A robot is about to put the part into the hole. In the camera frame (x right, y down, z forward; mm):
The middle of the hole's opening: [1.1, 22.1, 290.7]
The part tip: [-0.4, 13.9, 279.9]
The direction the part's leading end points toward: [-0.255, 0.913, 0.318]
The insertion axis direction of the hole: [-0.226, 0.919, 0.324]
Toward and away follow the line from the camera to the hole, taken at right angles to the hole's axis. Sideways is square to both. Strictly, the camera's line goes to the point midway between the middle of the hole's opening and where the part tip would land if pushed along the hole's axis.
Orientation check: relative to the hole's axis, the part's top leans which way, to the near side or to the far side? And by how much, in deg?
0°
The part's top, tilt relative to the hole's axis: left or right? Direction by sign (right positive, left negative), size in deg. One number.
2
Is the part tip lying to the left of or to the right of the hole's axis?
Left
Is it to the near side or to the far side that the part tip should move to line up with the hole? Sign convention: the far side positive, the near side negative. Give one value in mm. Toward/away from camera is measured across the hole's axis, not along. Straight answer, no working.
8
